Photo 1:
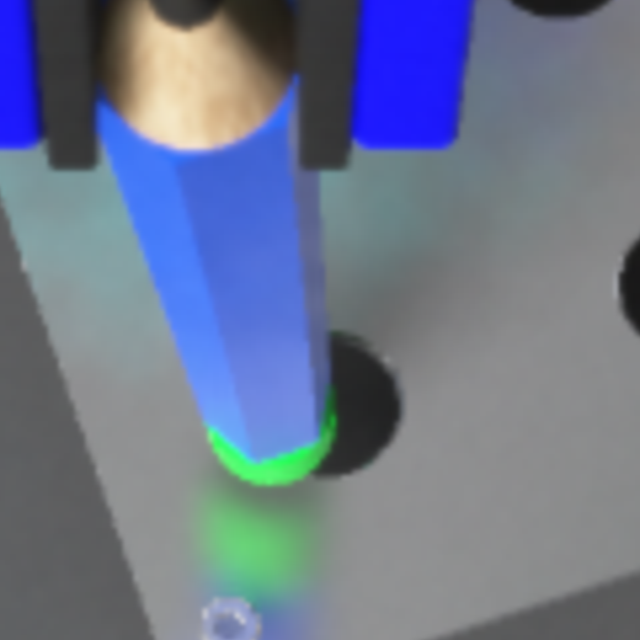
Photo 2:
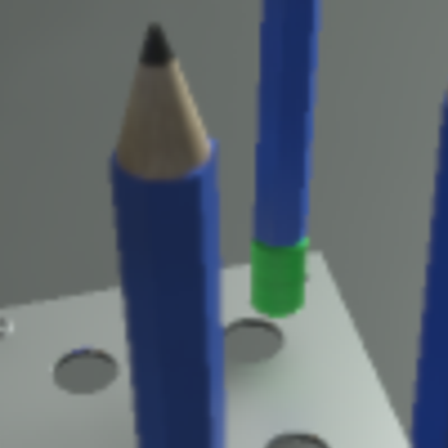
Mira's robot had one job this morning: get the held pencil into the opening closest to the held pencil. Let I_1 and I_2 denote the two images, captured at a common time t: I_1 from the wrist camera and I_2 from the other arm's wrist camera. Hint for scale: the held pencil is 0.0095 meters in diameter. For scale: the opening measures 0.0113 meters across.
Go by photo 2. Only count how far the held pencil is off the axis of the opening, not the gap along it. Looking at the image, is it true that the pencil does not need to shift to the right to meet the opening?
Yes
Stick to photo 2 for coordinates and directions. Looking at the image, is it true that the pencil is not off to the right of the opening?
No
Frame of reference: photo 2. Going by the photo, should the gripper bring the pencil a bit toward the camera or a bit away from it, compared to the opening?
A bit toward the camera, 2.9 mm.
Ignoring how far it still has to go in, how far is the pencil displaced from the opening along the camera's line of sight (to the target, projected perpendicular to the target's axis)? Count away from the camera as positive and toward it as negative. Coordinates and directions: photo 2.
+2.9 mm
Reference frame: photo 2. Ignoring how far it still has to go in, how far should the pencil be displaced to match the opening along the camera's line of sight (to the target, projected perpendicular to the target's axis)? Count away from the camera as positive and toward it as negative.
-2.9 mm
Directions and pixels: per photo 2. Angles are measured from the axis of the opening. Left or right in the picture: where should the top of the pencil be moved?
Left
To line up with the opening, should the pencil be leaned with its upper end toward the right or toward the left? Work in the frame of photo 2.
Its upper end should be leaned toward the left.
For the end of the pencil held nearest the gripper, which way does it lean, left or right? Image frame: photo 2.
right
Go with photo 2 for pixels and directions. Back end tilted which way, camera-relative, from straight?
Away from the camera.
